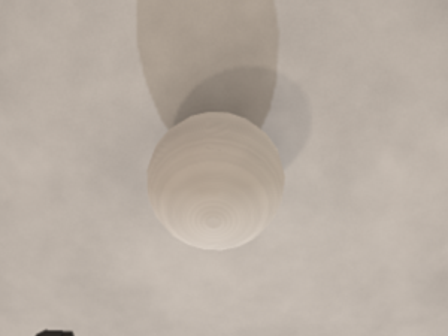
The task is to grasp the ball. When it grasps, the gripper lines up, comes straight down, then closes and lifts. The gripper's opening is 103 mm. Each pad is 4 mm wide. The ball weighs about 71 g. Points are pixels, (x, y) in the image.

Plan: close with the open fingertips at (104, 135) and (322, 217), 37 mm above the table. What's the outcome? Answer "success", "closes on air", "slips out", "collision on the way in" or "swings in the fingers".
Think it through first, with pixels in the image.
Way in: clear.
The fingers overlap it by 24 mm from their tips.
Width at the pads: 57 mm
Once gripped, the pads press on it about 15° from head-on.
Weight: about 71 g
Center of mass: (215, 180), 6 mm horizontally from the middle of where it's gripped
The pads can hold that.
Answer: success
